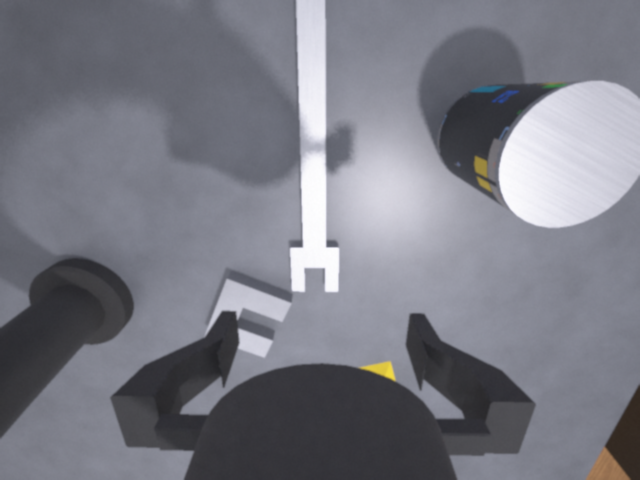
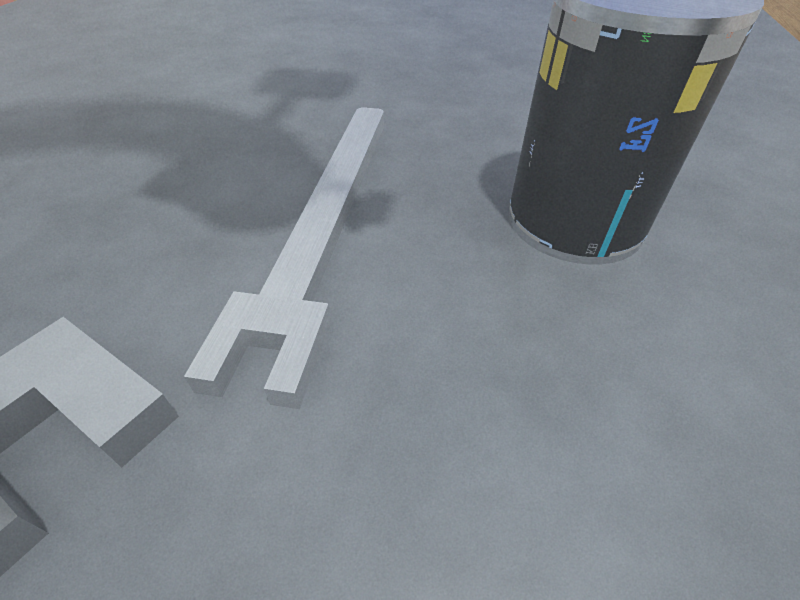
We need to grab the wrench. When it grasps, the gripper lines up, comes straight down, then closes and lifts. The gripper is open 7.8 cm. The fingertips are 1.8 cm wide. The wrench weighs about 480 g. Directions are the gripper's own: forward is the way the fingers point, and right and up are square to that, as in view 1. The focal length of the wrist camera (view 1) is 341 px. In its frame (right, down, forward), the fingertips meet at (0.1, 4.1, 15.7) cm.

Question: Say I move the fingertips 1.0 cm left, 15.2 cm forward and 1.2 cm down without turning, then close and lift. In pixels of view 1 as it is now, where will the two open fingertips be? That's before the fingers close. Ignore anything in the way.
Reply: (267, 228) and (356, 229)

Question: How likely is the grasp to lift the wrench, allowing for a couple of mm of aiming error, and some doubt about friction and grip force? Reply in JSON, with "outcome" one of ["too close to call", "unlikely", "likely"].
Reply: {"outcome": "too close to call"}

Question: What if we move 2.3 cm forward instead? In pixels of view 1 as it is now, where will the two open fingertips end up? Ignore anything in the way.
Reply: (248, 299) and (397, 300)

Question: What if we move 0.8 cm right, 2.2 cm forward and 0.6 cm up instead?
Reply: (261, 291) and (413, 292)

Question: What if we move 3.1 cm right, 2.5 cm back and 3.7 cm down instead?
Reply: (302, 433) and (482, 436)

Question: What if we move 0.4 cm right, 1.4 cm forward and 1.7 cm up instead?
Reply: (250, 281) and (413, 283)
